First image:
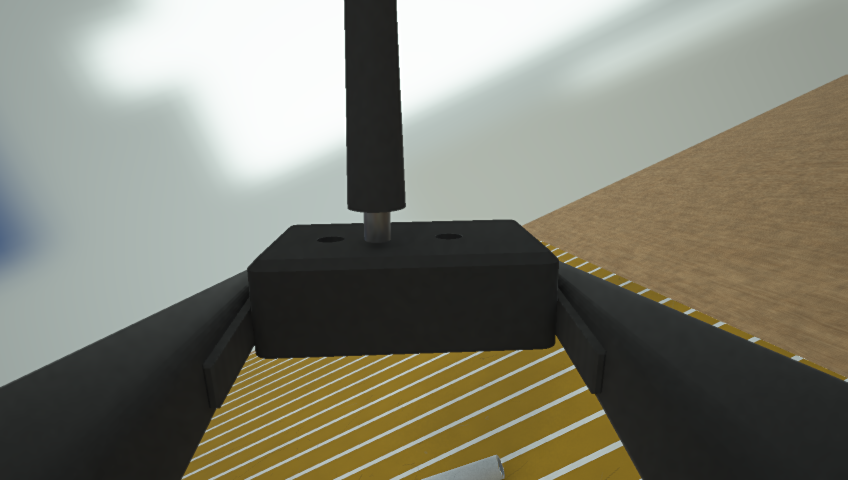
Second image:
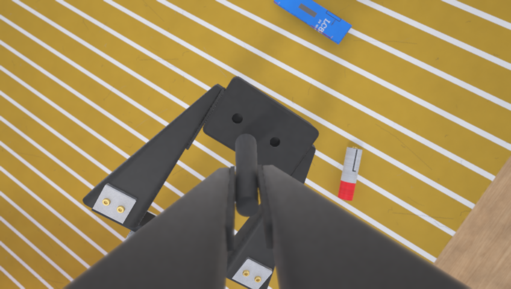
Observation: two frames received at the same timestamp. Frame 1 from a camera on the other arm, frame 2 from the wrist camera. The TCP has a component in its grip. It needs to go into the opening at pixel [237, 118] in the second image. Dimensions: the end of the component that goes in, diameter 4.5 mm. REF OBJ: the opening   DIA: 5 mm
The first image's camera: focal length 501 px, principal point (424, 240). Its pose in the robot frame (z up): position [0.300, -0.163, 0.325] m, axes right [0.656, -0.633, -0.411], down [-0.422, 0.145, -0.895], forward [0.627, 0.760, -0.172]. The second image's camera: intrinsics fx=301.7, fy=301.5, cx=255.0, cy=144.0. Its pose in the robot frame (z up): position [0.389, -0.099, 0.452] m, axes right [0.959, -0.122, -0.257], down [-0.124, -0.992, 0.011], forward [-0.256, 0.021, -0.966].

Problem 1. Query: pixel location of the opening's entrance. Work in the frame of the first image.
(330, 239)

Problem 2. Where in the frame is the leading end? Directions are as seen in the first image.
(377, 239)

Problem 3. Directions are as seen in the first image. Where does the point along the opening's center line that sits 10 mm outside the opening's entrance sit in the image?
(327, 184)

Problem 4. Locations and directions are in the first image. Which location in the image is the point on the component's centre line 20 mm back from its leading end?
(373, 118)

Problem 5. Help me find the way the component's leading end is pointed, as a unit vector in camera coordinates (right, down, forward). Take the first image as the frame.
[0.01, 0.97, 0.26]

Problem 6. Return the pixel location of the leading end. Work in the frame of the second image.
(245, 140)

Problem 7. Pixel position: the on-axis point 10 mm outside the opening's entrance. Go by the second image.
(237, 123)

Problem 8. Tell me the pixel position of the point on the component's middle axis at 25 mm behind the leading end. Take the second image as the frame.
(246, 158)

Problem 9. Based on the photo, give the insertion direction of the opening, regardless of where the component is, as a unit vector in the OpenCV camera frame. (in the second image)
[-0.05, -0.28, 0.96]

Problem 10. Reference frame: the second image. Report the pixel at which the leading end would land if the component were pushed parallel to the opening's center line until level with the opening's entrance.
(245, 139)

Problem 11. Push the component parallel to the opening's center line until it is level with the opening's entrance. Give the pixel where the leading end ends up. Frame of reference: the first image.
(377, 246)

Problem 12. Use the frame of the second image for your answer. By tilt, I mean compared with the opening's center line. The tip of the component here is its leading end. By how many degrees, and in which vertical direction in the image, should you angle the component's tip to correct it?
1.9° down

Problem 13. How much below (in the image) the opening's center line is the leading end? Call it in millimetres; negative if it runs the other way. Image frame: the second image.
10

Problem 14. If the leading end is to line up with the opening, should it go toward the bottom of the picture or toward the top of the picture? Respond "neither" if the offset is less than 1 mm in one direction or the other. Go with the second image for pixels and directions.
Up

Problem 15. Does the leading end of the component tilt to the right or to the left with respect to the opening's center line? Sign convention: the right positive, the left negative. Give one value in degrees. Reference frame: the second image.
0.6

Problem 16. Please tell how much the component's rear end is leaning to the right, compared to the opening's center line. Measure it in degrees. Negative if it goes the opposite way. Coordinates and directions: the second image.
-0.6
